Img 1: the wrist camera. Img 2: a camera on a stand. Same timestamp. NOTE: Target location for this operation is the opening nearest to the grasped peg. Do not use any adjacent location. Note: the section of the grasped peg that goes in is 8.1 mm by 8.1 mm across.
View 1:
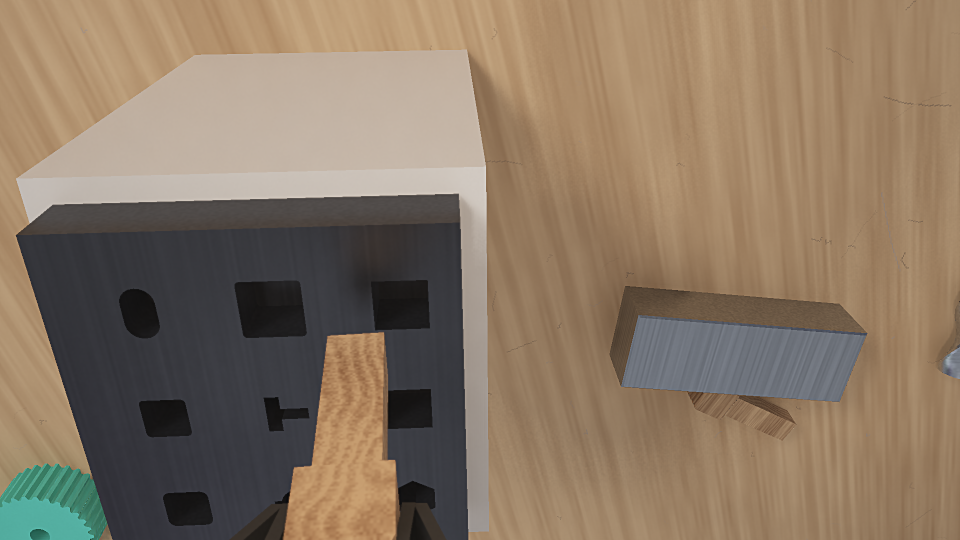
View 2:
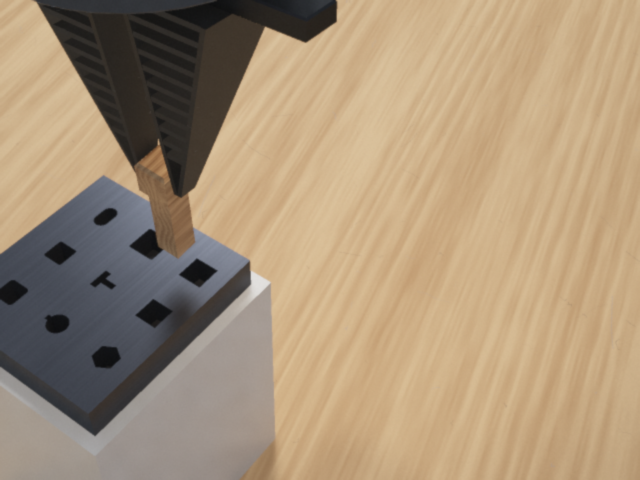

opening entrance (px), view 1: [400, 305]
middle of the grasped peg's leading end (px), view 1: [358, 355]
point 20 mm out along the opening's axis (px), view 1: [394, 377]
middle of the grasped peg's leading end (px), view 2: [177, 244]
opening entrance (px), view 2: [198, 272]
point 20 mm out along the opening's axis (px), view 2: [193, 229]
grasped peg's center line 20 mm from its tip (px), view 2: [170, 204]
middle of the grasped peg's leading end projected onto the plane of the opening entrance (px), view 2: [180, 268]
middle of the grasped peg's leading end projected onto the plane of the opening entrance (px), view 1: [365, 317]

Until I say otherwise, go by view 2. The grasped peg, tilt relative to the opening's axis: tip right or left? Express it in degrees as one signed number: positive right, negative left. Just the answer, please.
1.1

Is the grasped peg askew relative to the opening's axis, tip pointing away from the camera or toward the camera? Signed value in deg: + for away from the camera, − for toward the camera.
5.1

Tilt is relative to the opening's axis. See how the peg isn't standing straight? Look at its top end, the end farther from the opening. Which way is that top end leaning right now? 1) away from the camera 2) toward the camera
2

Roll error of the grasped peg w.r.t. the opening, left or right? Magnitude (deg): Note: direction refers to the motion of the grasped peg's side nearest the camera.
0.0 degrees

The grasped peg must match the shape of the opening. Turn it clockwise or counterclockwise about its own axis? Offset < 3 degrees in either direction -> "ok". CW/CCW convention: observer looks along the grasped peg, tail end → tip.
ok

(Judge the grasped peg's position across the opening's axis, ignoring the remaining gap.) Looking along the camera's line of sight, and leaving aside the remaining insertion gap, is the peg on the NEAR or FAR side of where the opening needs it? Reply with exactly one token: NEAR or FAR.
FAR

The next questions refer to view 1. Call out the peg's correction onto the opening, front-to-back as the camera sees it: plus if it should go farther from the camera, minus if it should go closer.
-3.0 mm

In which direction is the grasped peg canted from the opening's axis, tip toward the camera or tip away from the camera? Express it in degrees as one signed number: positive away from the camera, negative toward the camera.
-3.7

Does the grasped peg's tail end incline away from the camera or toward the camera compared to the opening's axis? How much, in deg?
away, 3.7 degrees
